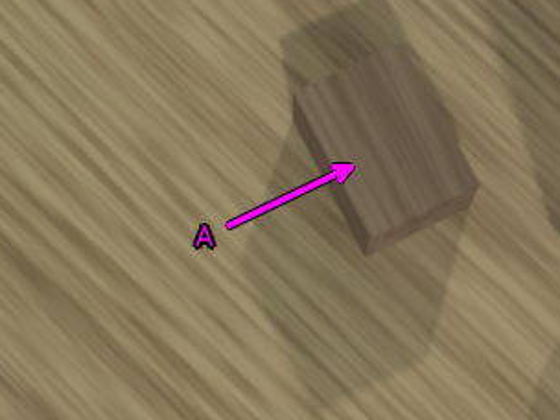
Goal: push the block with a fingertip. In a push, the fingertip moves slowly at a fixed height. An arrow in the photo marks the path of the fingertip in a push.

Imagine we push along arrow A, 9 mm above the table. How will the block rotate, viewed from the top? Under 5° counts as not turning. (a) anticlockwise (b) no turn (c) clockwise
b
